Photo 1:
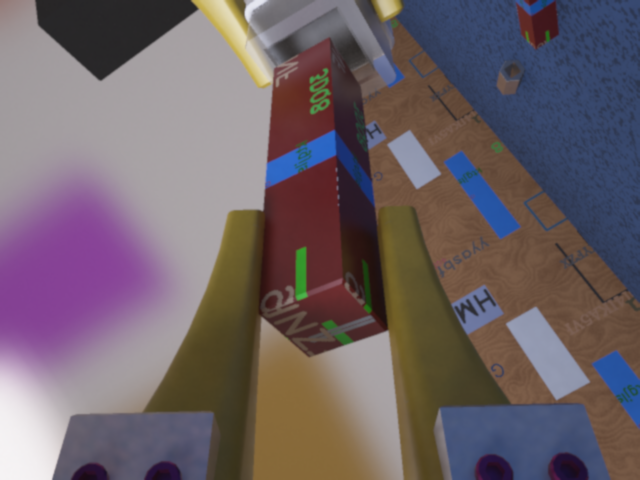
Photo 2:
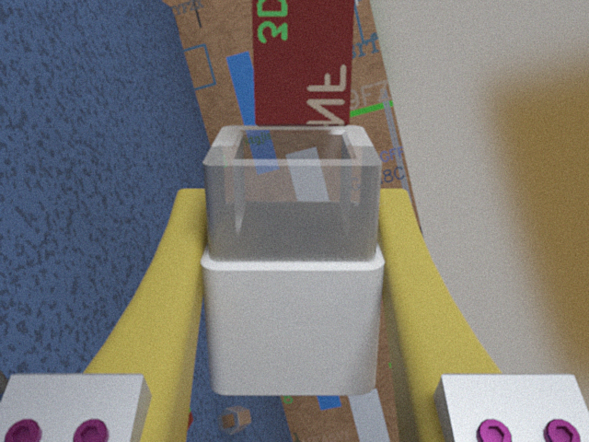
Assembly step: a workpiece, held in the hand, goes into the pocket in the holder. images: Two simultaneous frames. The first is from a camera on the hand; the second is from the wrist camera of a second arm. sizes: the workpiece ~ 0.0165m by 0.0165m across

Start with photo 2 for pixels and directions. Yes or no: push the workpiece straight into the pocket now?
No. Move the workpiece 2 mm left. Then guide it straight in.

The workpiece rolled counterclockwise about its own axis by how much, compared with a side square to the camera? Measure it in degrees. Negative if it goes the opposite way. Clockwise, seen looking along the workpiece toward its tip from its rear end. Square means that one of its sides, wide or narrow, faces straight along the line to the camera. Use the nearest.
1

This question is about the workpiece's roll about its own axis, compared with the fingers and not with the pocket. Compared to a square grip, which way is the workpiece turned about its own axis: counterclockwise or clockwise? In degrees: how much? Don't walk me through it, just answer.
counterclockwise, 30°

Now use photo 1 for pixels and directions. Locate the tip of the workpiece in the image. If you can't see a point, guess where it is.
(318,76)

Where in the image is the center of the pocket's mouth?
(322,62)

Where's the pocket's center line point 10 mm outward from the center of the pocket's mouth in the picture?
(322,83)

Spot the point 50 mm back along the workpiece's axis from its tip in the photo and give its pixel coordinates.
(321,209)

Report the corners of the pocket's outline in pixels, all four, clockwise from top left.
(267,50), (336,9), (375,74), (309,108)

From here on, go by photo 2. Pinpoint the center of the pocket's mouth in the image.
(292,143)

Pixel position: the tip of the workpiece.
(301,117)

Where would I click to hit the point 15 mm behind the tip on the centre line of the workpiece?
(302,33)

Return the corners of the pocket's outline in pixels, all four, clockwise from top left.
(242,130), (342,130), (352,158), (232,158)

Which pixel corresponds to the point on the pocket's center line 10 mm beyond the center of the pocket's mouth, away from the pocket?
(292,89)

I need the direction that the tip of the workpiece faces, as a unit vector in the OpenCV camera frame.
[0.00, 0.93, 0.38]

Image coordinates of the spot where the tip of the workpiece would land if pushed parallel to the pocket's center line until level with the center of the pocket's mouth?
(301,142)

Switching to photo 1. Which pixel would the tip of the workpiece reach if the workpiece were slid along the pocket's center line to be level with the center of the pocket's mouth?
(317,67)

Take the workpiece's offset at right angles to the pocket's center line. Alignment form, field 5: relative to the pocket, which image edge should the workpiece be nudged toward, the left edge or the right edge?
Right edge

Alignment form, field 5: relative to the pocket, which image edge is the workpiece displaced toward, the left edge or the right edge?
Left edge
